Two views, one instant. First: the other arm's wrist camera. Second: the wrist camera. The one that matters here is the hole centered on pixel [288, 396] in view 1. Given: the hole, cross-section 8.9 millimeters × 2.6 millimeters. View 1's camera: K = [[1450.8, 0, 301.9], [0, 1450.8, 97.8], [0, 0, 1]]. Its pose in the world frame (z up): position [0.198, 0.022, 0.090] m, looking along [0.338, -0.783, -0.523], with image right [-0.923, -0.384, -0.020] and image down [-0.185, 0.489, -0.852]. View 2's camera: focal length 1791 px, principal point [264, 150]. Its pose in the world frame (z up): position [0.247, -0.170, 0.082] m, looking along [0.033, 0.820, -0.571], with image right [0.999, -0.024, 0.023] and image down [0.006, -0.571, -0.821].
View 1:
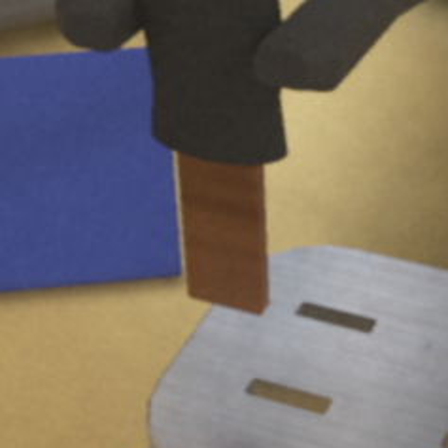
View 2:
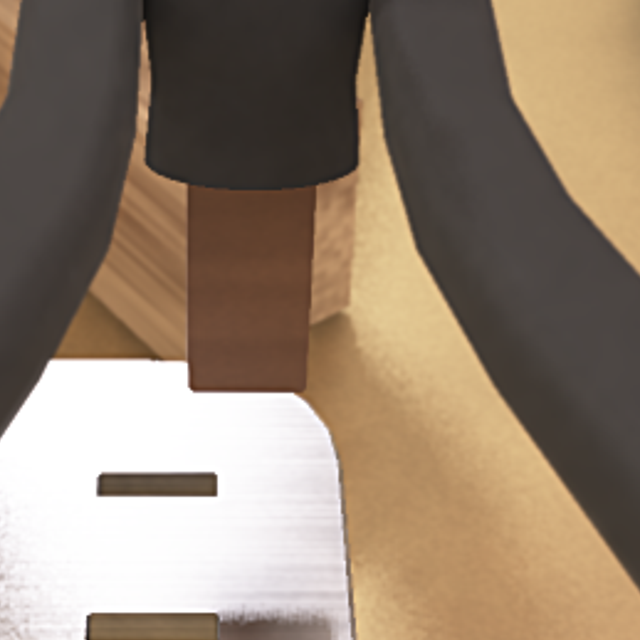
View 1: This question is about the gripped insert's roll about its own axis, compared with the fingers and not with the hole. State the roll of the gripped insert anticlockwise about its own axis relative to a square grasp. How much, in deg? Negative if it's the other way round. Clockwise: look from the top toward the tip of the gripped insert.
0
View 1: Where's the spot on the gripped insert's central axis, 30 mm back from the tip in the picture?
[212, 36]
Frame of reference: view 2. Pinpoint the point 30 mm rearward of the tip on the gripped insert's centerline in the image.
[255, 8]
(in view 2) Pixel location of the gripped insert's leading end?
[246, 383]
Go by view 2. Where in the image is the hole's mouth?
[157, 485]
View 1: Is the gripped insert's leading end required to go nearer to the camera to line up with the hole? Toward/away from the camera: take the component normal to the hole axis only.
yes
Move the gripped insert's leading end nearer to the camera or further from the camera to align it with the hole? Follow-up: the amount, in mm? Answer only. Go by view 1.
nearer, 3.0 mm
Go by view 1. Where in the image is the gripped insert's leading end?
[228, 301]
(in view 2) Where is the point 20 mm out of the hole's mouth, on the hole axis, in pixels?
[154, 268]
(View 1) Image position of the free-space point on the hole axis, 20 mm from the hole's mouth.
[282, 237]
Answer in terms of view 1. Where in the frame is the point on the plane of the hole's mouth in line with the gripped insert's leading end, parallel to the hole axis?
[233, 378]
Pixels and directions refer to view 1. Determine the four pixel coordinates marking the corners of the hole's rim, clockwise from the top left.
[253, 376], [334, 398], [324, 415], [243, 393]
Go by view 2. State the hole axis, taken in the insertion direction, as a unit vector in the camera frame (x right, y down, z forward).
[-0.02, 0.82, 0.57]
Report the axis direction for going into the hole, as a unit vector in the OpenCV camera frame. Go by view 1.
[0.02, 0.85, 0.52]
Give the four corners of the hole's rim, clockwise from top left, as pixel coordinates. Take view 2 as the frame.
[96, 472], [218, 472], [218, 498], [94, 498]
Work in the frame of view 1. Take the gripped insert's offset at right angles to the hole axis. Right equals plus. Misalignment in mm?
-5.5 mm
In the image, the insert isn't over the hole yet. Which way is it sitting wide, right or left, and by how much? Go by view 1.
Left, 5.5 mm
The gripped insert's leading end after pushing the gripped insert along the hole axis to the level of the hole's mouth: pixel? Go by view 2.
[244, 488]
